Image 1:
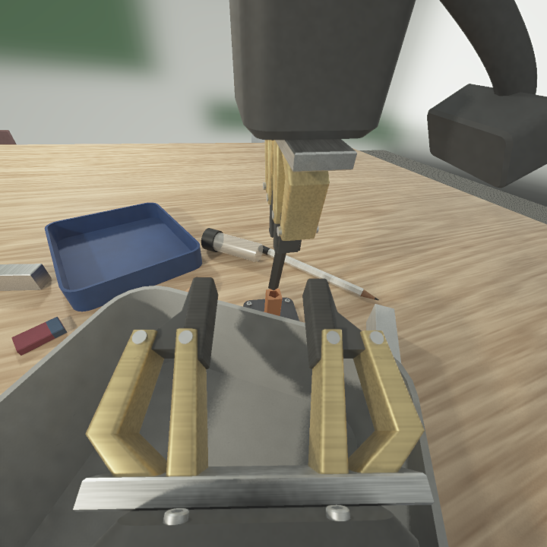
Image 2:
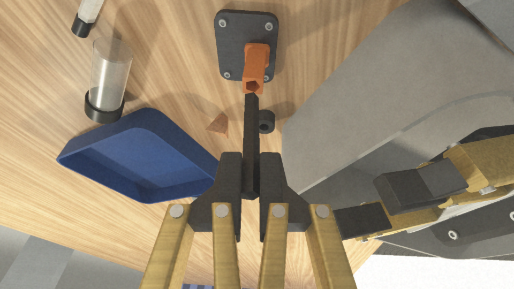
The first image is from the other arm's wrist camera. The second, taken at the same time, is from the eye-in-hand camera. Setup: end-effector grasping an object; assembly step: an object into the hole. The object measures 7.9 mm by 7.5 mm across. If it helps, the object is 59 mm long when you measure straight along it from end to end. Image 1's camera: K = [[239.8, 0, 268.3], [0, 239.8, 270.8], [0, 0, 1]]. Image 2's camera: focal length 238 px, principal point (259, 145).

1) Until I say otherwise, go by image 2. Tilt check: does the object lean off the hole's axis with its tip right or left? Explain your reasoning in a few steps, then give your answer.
Tip at (251, 97)
50 mm back along its center line: (250, 176)
If it were straight, that would be at (239, 179)
The difference has a component of 10.0 px right
At about 2.41 px/mm, that's 10.0 / 2.41 = 4.1 mm
Its tail end leans asin(4.1 / 50) = 5° that way, so its tip points left
Final answer: left

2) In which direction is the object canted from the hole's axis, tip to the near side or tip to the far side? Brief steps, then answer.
Tip at (251, 97)
50 mm back along its center line: (250, 176)
If it were straight, that would be at (239, 179)
The difference has a component of 3.8 px to the near side
At about 1.16 px/mm, that's 3.8 / 1.16 = 3.3 mm
Its tail end leans asin(3.3 / 50) = 4° that way, so its tip points to the far side
Final answer: far side
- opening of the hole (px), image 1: (274, 294)
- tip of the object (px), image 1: (272, 286)
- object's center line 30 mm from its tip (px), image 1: (279, 256)
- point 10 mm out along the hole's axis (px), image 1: (275, 284)
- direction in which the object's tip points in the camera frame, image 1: [-0.13, 0.72, 0.68]
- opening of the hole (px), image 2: (252, 86)
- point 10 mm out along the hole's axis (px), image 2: (250, 98)
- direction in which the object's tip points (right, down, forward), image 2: [-0.01, -0.77, 0.64]
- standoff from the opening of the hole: 7.9 mm
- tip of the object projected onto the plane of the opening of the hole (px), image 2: (252, 88)
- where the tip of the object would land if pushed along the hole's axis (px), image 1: (272, 294)
